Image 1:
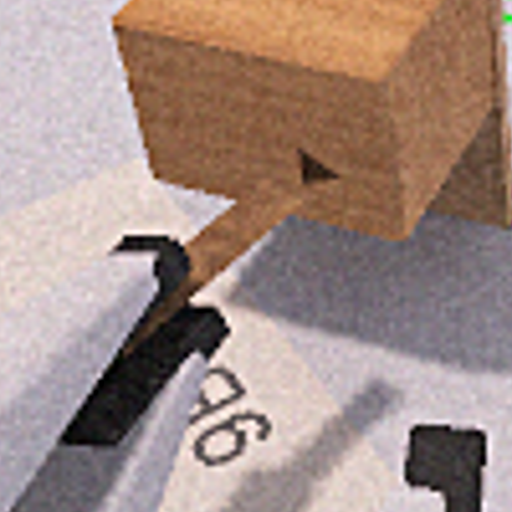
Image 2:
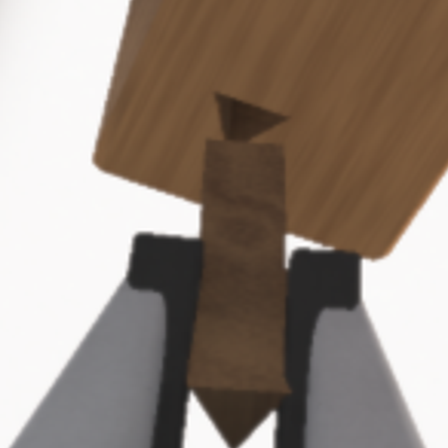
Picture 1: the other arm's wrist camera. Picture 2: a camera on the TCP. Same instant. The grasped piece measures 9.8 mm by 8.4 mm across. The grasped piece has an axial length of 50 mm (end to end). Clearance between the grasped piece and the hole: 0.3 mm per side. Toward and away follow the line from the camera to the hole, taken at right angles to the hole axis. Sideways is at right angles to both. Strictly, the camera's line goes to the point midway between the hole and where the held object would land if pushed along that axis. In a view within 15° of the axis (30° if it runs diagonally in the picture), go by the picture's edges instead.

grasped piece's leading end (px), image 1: [284, 198]
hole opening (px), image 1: [314, 170]
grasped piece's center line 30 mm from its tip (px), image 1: [174, 292]
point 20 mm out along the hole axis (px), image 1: [265, 235]
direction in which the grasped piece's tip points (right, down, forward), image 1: [0.57, -0.55, 0.61]
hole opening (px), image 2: [243, 120]
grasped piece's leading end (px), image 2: [243, 161]
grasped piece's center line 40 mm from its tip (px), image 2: [238, 352]
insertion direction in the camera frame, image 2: [0.06, -0.55, 0.83]
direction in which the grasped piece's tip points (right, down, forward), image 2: [-0.02, -0.34, 0.94]
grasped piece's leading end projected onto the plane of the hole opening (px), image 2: [249, 112]
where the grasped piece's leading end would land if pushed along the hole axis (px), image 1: [307, 168]

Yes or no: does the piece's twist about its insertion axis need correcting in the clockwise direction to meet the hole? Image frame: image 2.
Yes

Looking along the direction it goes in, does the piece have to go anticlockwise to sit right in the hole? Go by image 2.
No

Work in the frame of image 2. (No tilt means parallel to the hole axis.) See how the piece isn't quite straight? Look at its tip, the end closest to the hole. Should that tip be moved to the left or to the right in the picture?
Right

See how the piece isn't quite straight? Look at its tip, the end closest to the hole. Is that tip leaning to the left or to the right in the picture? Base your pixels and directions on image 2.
Left

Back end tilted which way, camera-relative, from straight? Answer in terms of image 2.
Toward the camera.

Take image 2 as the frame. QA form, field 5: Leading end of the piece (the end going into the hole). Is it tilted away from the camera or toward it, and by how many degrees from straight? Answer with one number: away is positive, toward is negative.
14°
